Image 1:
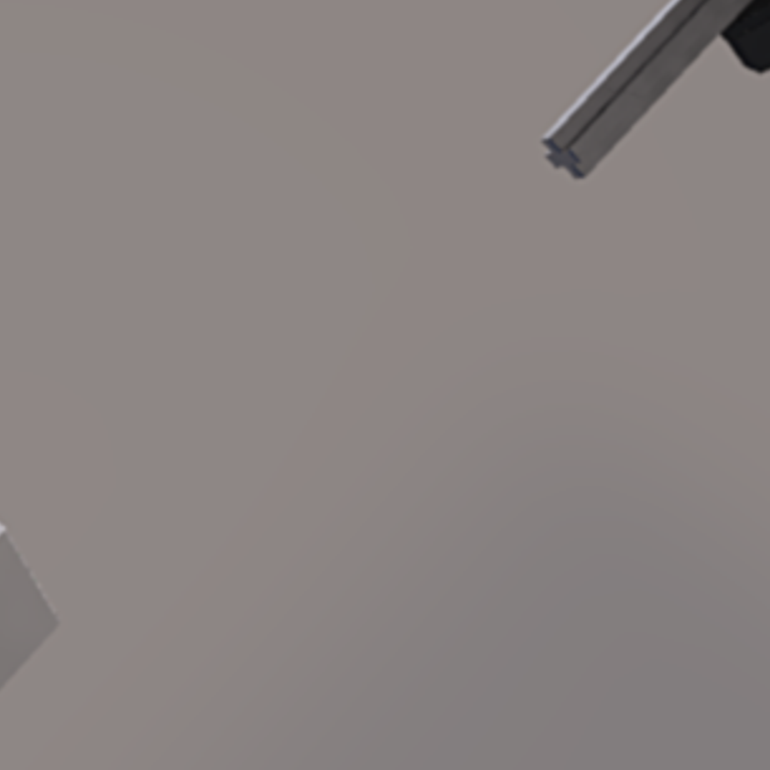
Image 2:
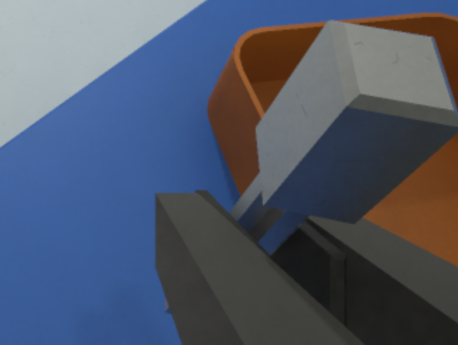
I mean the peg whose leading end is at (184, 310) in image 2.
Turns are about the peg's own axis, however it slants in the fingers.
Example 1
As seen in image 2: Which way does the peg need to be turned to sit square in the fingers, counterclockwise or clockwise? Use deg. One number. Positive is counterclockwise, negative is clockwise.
12.3

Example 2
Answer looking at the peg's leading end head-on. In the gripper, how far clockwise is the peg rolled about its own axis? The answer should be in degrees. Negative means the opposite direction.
-12.3

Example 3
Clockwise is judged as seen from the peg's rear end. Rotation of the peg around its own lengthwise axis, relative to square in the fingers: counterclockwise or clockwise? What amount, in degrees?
clockwise, 12.3°

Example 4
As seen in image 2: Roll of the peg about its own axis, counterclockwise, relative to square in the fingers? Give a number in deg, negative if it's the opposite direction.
-12.3
